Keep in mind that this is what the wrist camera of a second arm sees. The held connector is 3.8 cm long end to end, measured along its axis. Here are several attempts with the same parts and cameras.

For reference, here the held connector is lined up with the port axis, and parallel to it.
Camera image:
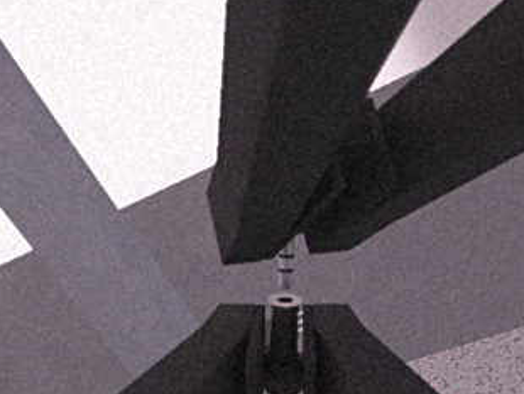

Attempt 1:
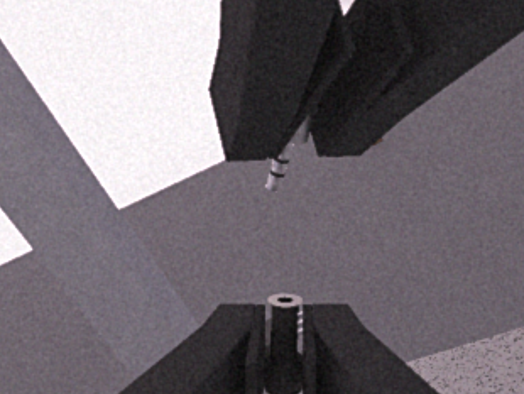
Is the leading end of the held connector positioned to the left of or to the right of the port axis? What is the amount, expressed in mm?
left, 3.4 mm
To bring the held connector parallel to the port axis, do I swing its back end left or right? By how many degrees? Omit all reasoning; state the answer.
left, 13°
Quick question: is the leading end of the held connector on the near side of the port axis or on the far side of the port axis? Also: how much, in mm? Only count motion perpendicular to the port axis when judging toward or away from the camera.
far side, 5.8 mm
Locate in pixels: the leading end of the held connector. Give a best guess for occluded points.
x=272, y=189
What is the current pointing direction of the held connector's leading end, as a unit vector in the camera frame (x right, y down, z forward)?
[-0.26, 0.80, 0.53]
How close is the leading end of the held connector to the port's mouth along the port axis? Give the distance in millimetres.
25.5 mm

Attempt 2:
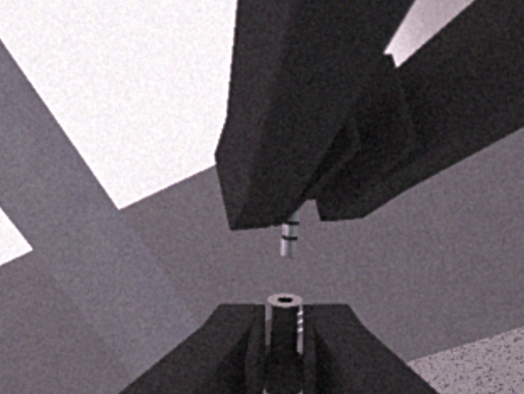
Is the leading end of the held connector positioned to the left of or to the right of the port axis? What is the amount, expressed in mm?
right, 0.3 mm
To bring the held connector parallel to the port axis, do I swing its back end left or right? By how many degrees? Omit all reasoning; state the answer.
left, 5°
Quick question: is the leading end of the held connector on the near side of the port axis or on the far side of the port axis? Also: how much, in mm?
near side, 3.2 mm
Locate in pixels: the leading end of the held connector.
x=287, y=256
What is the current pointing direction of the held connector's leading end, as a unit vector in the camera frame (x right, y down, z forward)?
[-0.11, 0.96, 0.27]
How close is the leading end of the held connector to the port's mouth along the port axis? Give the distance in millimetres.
11.8 mm

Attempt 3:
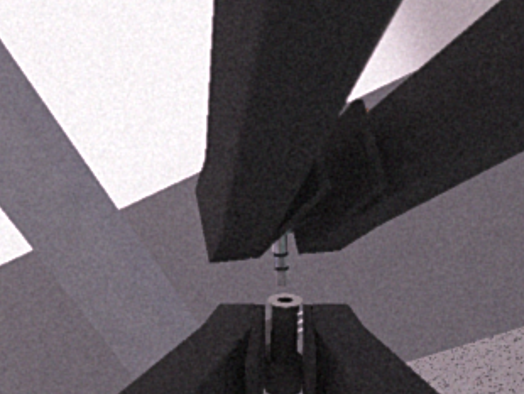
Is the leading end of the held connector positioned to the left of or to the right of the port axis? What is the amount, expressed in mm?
left, 0.6 mm
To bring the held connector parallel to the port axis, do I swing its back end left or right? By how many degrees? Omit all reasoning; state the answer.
right, 4°
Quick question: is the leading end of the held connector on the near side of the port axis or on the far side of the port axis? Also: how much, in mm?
far side, 1.5 mm
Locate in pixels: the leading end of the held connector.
x=282, y=285
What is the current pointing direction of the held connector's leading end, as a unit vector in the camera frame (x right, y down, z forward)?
[0.05, 0.94, 0.35]
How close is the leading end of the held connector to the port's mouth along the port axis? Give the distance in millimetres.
3.2 mm
